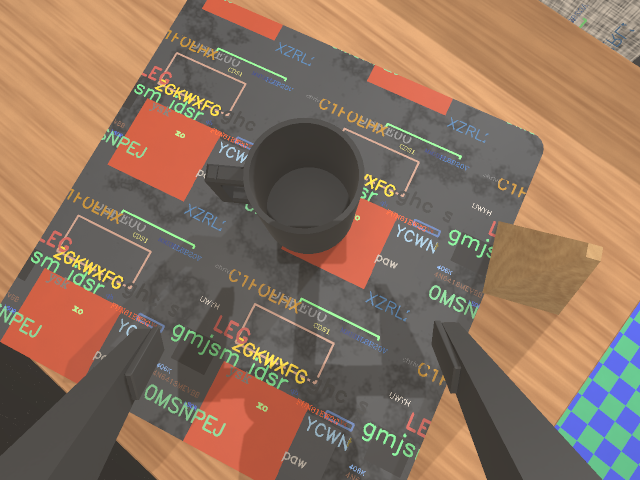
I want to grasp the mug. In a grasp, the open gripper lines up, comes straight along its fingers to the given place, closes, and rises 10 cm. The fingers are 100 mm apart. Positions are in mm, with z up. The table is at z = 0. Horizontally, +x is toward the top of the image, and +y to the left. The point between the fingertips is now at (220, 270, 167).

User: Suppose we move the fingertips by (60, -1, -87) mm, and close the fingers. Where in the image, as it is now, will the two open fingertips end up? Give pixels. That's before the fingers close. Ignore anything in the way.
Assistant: (227, 228) and (392, 224)

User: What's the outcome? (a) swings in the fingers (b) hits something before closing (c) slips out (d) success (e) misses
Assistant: c

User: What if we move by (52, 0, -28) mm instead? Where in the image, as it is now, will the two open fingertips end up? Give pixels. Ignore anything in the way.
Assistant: (193, 218) and (411, 214)

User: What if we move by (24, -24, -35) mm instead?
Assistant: (247, 279) and (463, 275)

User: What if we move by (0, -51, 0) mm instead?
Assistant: (300, 338) and (571, 332)

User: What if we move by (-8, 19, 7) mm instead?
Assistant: (99, 362) and (384, 356)
